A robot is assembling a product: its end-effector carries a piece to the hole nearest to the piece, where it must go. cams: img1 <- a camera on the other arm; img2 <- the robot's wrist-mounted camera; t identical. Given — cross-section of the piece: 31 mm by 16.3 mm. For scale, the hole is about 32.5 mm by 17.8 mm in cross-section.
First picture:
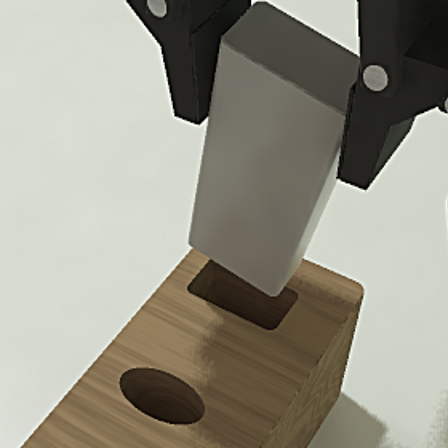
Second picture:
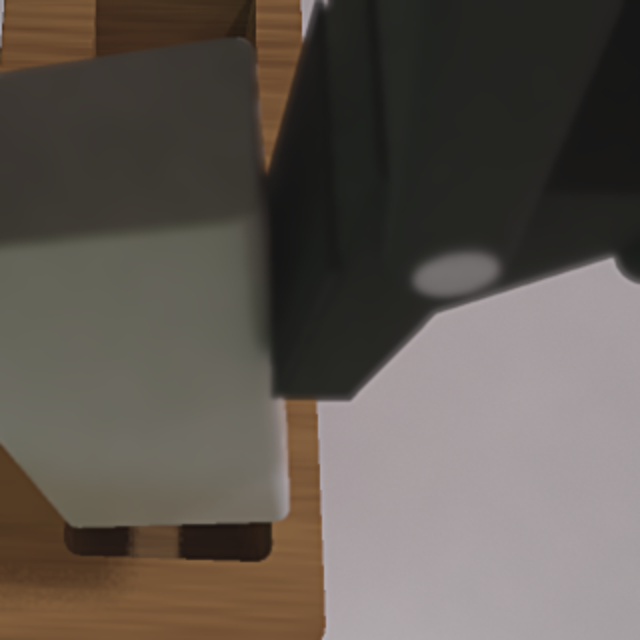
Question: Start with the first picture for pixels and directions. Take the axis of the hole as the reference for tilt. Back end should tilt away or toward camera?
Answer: away

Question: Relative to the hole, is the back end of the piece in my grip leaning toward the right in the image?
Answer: Yes
